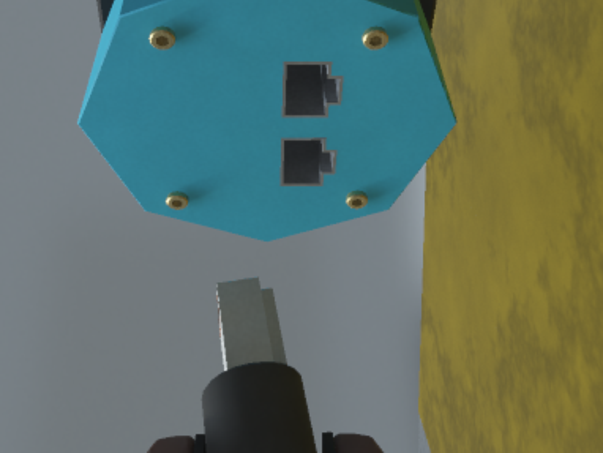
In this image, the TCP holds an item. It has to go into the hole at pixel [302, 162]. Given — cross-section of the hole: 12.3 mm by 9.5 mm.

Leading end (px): (238, 301)
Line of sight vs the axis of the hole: 48°
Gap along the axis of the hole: 29 mm
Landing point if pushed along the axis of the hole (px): (241, 161)
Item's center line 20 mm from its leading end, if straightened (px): (234, 434)
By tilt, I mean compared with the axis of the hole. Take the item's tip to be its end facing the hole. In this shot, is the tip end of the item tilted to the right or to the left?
It's tilted to the left.
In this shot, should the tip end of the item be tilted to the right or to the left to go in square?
It should be tilted to the right.
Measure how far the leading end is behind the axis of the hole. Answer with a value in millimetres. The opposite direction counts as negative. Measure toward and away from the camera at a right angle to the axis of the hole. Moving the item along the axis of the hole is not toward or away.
-1
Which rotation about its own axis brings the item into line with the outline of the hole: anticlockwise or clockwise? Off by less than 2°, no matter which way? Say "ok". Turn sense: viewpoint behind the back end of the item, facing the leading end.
ok
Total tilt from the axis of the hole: 9°
